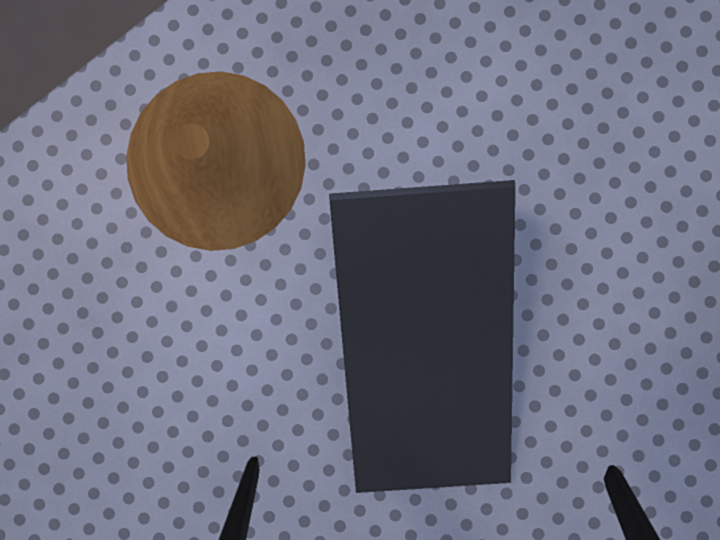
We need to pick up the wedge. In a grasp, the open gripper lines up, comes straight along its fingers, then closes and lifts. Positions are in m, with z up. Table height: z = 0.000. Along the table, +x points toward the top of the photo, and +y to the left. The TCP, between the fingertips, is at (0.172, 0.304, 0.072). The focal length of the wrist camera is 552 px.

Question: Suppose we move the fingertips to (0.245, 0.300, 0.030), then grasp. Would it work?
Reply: Yes
